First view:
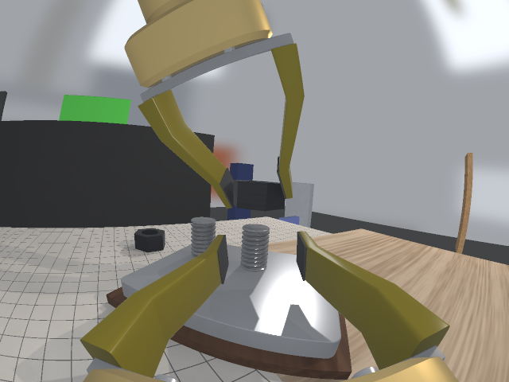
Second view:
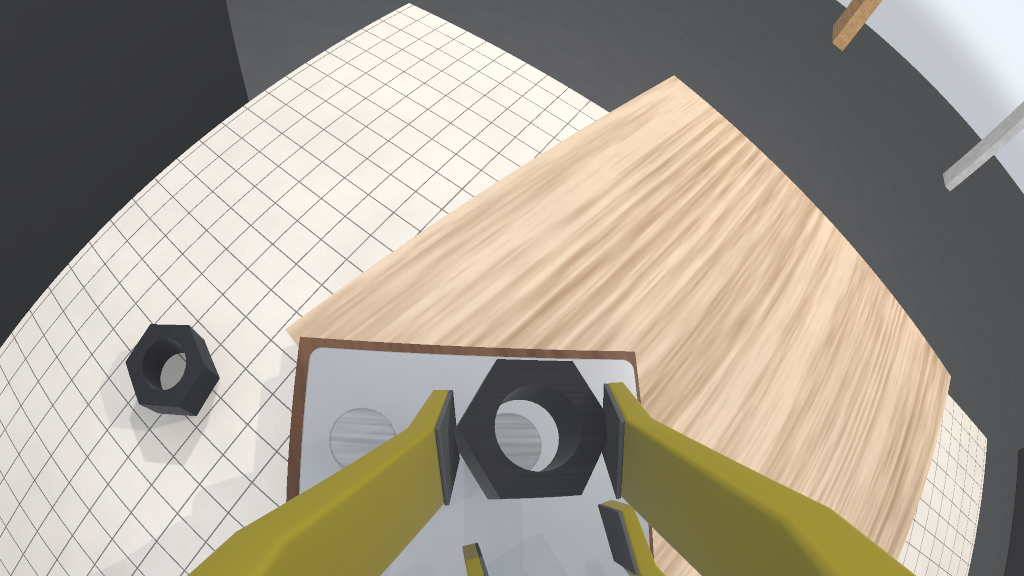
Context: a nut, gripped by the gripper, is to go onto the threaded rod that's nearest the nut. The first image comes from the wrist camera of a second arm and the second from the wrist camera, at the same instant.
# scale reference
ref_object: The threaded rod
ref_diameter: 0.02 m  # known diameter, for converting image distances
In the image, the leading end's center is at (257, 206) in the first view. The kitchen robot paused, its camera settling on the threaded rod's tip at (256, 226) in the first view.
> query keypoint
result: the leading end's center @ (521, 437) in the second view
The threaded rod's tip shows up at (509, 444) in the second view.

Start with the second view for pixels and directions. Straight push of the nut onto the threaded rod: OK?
Yes. It's lined up and straight, so push it straight on.
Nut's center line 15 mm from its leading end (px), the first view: (259, 184)
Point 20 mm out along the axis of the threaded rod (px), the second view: (526, 434)
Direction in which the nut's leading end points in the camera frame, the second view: [-0.21, 0.43, 0.88]
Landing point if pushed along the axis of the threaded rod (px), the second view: (509, 444)
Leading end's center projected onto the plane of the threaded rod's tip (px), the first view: (256, 227)
